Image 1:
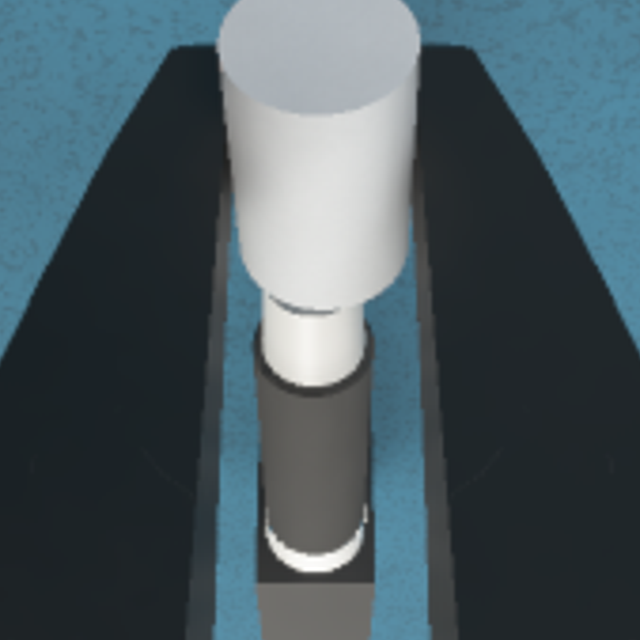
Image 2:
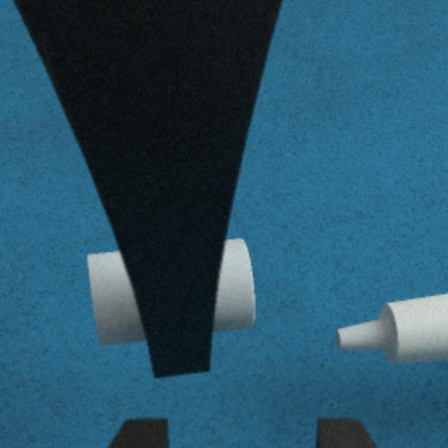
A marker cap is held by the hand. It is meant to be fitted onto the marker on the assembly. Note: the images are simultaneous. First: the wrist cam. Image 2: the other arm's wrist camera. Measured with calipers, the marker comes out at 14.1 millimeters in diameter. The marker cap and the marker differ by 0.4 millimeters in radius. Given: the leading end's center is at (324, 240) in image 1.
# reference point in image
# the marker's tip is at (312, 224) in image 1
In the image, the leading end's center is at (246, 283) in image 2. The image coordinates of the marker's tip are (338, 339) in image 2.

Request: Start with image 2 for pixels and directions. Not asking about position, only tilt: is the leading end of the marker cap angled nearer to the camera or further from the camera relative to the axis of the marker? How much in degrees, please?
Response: Further, 1°
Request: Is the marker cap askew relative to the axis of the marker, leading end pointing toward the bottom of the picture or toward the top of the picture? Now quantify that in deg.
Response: 0°
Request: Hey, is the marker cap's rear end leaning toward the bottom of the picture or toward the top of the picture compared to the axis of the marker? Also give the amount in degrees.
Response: 0°
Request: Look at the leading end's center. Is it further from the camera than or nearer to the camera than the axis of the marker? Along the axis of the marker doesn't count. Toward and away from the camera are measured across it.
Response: Nearer
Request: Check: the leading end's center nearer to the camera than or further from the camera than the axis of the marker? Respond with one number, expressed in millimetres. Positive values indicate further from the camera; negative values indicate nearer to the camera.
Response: -10
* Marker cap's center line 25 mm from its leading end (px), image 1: (319, 73)
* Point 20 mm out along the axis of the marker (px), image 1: (311, 114)
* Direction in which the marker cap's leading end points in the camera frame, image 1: [0.02, 0.72, 0.69]
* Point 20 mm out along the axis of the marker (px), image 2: (242, 351)
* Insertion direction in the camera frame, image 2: [0.99, -0.12, 0.11]
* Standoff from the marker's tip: 19 mm
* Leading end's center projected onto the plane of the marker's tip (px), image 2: (342, 272)
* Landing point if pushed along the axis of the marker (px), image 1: (324, 339)
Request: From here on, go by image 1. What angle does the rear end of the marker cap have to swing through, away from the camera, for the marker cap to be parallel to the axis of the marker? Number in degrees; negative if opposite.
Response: 1
